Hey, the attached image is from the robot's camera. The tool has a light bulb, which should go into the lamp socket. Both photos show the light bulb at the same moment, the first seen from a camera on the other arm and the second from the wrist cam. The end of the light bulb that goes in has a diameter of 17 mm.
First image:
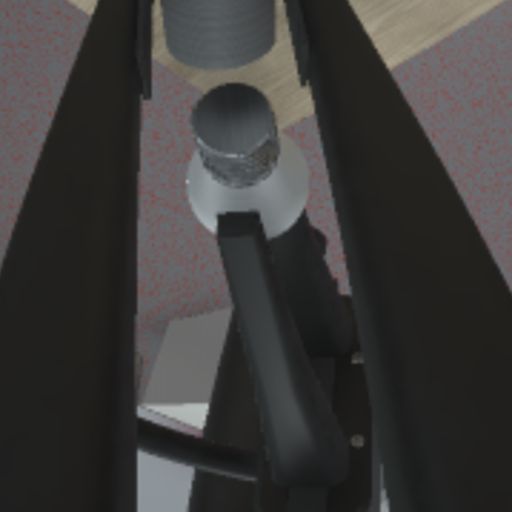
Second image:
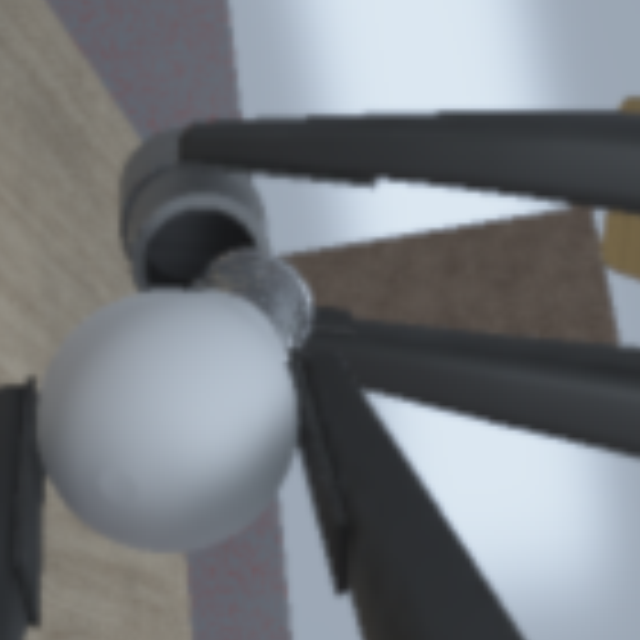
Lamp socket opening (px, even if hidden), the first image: [221, 38]
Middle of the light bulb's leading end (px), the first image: [232, 117]
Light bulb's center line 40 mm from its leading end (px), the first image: [249, 189]
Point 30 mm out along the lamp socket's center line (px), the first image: [230, 152]
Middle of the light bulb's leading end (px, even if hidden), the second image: [255, 304]
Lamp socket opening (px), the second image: [201, 263]
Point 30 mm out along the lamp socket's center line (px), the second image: [219, 339]
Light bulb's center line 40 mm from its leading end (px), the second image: [152, 440]
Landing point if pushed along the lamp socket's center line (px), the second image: [244, 271]
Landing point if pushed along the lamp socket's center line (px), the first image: [227, 57]
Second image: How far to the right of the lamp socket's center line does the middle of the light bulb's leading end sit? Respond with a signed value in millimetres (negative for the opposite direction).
5.8
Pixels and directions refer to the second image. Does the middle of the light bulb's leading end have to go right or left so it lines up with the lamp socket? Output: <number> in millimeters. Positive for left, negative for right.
5.8
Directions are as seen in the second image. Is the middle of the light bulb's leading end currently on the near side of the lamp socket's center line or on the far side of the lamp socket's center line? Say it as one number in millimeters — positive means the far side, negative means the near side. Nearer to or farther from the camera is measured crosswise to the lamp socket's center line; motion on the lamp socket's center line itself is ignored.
3.1
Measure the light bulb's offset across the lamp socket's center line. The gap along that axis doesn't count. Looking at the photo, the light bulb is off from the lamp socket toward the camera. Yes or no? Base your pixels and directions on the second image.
No
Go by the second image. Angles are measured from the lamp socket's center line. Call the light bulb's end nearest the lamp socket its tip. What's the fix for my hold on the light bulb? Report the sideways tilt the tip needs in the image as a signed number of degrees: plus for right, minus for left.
-23°
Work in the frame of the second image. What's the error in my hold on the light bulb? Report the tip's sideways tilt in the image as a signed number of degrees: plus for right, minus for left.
23°
